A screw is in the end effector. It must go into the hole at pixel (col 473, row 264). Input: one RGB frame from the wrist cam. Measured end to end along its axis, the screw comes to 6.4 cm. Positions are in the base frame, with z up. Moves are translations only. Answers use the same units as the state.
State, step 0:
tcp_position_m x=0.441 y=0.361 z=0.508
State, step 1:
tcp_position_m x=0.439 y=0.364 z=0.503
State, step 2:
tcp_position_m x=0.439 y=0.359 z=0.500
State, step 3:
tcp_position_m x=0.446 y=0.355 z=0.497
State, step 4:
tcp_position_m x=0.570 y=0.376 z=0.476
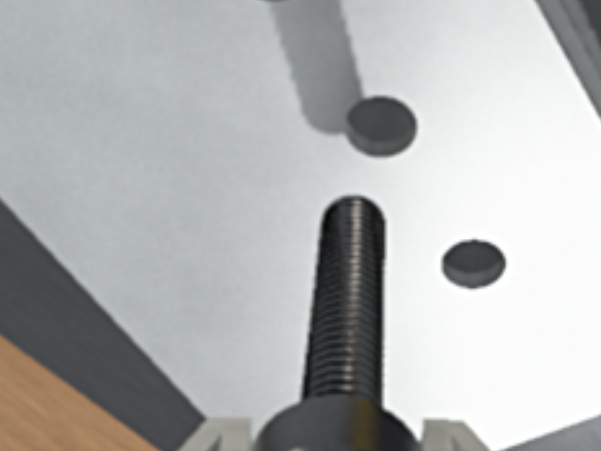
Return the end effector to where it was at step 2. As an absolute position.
x=0.439 y=0.359 z=0.500
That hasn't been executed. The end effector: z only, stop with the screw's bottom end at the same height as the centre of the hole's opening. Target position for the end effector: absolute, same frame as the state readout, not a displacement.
x=0.570 y=0.376 z=0.464
